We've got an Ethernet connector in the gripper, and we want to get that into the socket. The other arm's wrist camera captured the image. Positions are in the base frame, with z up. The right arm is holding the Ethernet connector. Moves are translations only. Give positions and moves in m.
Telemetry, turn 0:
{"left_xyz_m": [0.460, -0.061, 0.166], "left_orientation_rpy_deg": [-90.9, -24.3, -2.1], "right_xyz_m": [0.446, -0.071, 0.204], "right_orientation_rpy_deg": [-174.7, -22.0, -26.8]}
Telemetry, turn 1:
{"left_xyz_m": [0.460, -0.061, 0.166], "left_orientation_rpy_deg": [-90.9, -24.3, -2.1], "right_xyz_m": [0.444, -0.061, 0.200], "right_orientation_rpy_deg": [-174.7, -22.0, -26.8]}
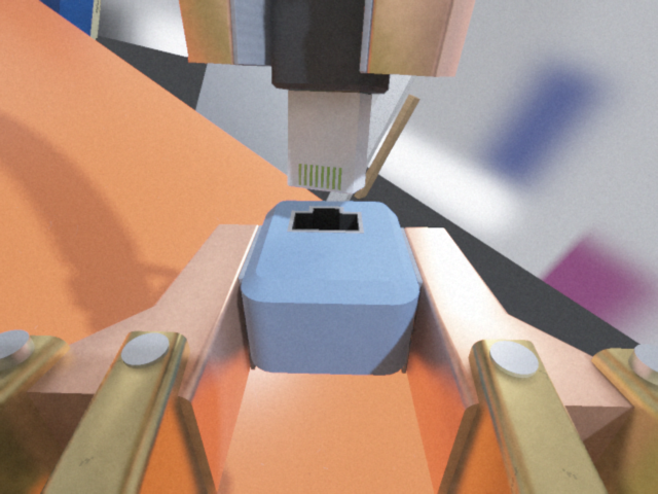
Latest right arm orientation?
[-174.7, -22.0, -26.8]
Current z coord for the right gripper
0.200
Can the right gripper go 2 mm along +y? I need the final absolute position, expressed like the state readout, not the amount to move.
[0.444, -0.059, 0.200]
